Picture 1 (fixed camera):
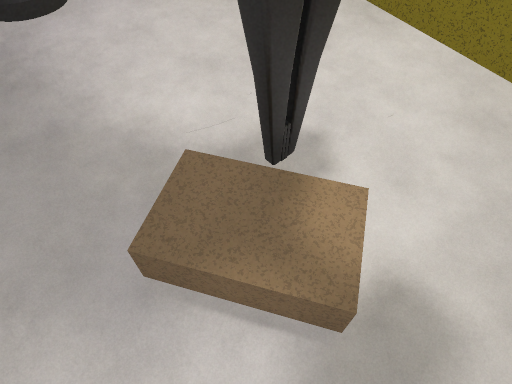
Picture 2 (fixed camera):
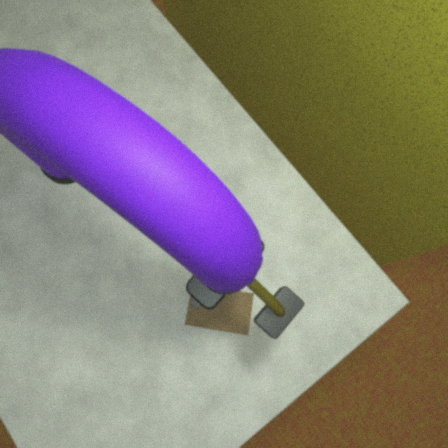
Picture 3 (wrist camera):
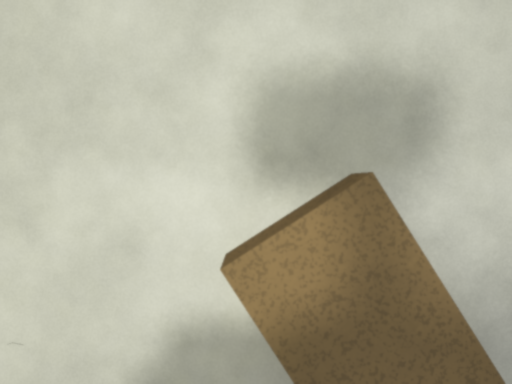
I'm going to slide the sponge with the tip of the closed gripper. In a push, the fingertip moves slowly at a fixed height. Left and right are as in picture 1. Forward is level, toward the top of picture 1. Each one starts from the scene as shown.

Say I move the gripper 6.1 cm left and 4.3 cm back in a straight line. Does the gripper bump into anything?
Yes.

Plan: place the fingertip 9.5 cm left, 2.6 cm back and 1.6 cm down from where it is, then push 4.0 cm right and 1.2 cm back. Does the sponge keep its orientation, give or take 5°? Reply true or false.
true

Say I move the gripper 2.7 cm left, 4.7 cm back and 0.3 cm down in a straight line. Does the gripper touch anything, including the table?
Yes

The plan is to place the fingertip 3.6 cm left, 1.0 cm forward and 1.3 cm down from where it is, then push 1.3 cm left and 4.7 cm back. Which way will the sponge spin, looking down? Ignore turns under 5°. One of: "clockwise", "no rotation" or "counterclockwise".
counterclockwise

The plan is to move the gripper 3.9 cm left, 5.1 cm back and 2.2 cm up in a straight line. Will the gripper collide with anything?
Yes

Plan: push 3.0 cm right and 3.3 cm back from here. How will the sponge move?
It slides, and turns clockwise by about 15° (seen from above).

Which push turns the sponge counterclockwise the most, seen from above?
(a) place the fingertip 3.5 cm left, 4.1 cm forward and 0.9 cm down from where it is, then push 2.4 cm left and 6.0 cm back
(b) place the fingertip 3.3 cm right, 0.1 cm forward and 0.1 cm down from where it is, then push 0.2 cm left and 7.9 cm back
(a)

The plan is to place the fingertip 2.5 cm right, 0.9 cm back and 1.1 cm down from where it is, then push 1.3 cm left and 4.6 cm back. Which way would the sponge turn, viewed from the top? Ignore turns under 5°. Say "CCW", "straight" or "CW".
CW

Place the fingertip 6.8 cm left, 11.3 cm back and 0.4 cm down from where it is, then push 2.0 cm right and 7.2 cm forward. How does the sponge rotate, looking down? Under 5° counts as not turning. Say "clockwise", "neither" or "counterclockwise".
clockwise
